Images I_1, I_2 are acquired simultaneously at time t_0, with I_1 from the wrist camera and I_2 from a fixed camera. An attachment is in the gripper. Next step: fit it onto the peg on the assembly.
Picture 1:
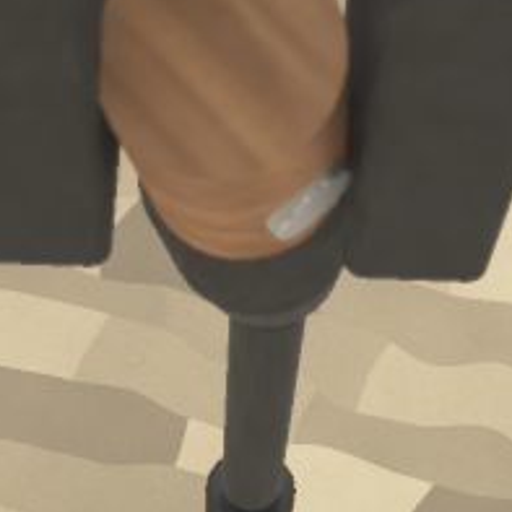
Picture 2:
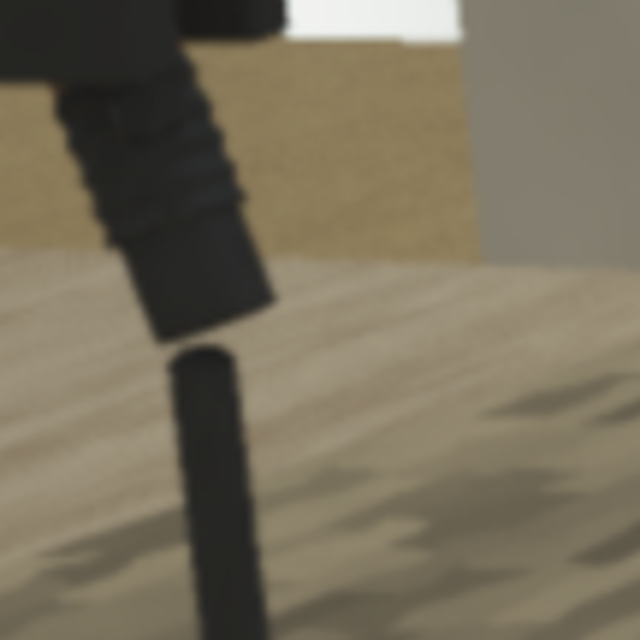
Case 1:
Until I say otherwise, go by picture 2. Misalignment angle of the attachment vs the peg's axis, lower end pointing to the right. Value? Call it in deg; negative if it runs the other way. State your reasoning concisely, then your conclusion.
Lower end at (218, 325)
20 mm back along its center line: (138, 123)
If it were straight, that would be at (192, 112)
The difference has a component of 55.1 px to the left
At about 11.29 px/mm, that's 55.1 / 11.29 = 4.9 mm
Its top leans asin(4.9 / 20) = 14° that way, so its lower end points to the right
Answer: 14

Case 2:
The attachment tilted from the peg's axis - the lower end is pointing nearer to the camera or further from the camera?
Nearer

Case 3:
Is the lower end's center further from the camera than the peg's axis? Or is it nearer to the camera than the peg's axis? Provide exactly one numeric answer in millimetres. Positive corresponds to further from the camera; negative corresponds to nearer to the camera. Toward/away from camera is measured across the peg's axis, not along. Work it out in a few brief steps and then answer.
Picture 2: lower end at (218, 325), peg at (200, 348)
Picture 1: lower end at (268, 254), peg at (270, 290)
Let g be the gap along the axis, d the offset away from picture 2's camera, and s the offset to the right in picture 2
s ≈ 1.8 mm
In picture 2 it looks 1.9 mm out along the axis: 0.98 g + 0.2 d = 1.9
In picture 1 it looks -0.4 mm across the axis (right is positive): -0.84 d - 0.55 s = -0.4
Solving: g = 2.1 mm, d = -0.7 mm
Answer: -0.7
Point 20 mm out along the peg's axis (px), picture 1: (285, 130)
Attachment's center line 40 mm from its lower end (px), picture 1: (220, 62)
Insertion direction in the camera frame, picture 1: [-0.02, 0.40, 0.92]
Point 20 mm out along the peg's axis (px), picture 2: (174, 136)
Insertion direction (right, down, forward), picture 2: [0.06, 0.98, 0.21]
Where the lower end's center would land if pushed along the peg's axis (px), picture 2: (220, 347)
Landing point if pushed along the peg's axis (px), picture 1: (267, 269)
